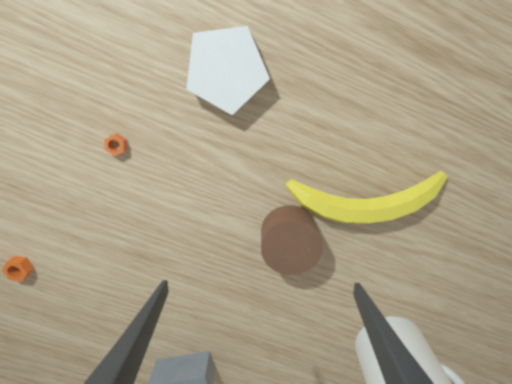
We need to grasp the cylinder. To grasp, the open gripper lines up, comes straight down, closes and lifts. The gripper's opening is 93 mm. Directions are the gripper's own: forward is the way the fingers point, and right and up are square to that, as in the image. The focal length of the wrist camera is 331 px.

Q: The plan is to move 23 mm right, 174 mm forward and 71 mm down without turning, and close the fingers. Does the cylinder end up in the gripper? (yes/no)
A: yes

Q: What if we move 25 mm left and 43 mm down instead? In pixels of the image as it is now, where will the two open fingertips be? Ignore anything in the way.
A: (129, 349) and (299, 352)

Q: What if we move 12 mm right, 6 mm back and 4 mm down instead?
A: (189, 300) and (380, 303)

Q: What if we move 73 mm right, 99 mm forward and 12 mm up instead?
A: (295, 193) and (418, 194)

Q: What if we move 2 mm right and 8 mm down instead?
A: (173, 298) and (356, 300)

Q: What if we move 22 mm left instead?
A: (124, 285) and (309, 287)

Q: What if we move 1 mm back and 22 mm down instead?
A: (171, 323) and (349, 325)

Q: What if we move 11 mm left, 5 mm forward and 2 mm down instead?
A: (150, 283) and (329, 285)
